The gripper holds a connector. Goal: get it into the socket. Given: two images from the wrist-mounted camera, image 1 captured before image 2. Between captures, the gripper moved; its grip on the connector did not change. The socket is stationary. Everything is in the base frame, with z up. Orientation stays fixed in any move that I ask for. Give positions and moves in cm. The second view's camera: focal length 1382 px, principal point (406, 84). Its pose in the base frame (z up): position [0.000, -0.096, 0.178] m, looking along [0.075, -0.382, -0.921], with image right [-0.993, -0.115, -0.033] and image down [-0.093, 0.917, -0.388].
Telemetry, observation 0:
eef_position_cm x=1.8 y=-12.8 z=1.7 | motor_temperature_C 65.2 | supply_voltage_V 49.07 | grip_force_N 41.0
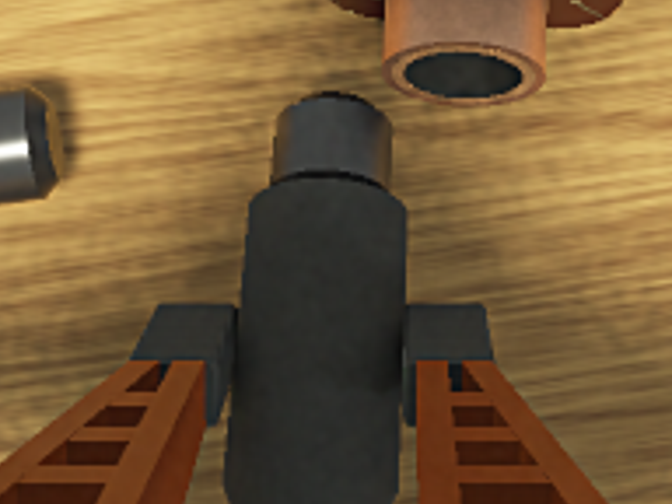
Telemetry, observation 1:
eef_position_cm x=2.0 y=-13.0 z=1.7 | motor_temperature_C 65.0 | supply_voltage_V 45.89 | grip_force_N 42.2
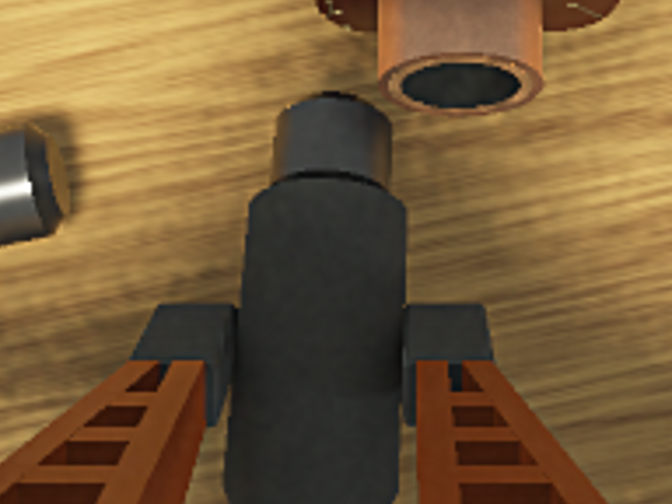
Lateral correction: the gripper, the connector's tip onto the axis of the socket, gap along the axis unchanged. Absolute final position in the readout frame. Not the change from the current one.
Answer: x=0.4 y=-13.2 z=2.1

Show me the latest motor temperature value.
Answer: 65.0 C
